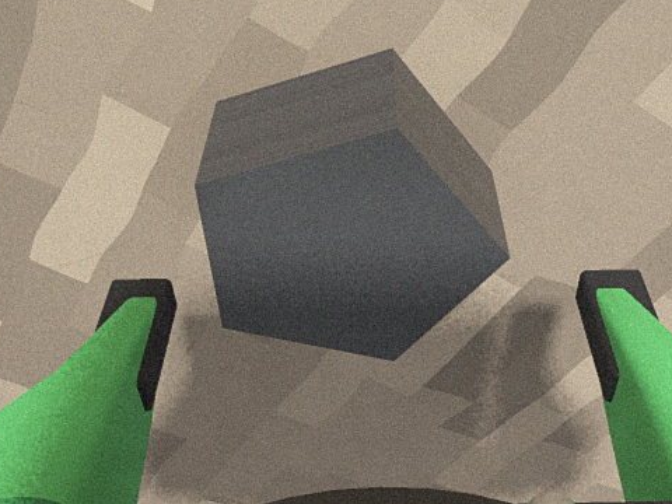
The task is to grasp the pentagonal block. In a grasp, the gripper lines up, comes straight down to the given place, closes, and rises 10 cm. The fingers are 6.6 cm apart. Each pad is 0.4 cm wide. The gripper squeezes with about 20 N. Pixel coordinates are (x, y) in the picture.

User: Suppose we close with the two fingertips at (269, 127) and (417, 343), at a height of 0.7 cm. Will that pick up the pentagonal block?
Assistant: No
